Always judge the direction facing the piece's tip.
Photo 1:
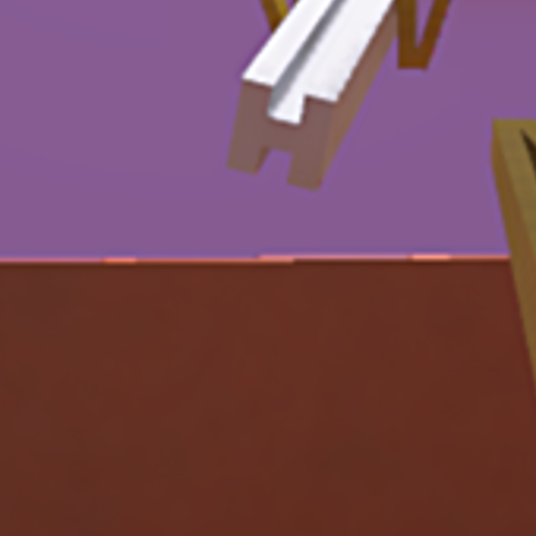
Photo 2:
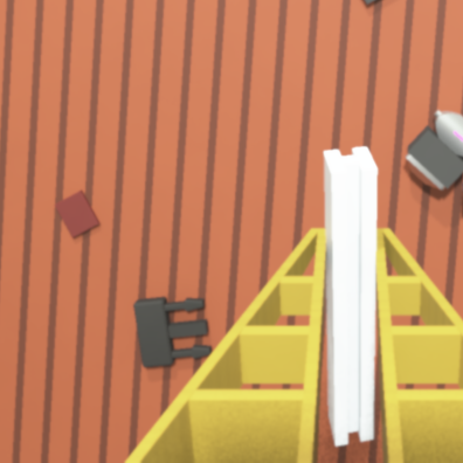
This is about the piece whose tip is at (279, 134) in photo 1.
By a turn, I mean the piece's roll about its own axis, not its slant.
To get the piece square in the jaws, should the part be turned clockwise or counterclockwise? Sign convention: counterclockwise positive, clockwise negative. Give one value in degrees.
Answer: 12

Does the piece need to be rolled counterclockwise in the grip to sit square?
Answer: Yes

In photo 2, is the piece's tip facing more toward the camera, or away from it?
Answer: Away

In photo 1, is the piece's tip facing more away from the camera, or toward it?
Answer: Toward
